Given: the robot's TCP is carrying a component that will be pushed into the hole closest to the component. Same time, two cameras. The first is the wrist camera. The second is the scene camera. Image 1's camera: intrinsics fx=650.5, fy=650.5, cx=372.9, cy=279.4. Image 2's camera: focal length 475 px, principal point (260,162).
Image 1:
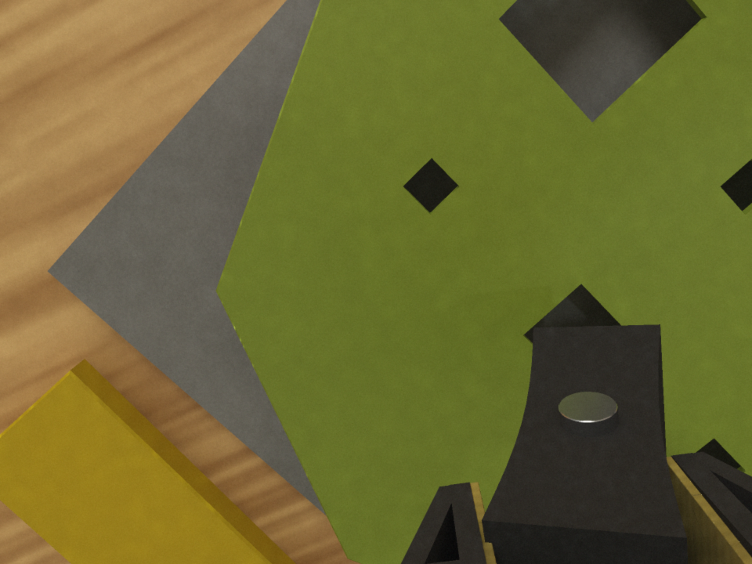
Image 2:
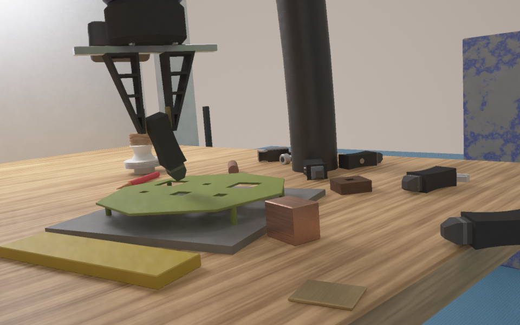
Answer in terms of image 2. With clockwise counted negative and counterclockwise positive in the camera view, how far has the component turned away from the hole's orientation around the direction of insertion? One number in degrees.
-36°

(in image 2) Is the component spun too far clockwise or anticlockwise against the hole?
clockwise

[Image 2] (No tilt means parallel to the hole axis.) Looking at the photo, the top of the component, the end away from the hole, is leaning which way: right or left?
left

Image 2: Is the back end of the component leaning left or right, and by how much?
Left, 16°

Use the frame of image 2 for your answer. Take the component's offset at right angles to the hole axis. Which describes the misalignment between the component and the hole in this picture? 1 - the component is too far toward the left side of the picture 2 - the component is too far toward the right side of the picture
2

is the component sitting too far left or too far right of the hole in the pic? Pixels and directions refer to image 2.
too far right

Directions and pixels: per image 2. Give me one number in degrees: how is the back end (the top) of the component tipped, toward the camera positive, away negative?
+11°

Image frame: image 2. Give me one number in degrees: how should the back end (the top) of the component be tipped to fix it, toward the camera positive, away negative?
-11°

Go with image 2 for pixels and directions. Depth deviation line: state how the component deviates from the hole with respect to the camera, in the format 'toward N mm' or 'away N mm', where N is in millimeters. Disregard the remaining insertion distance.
away 2 mm
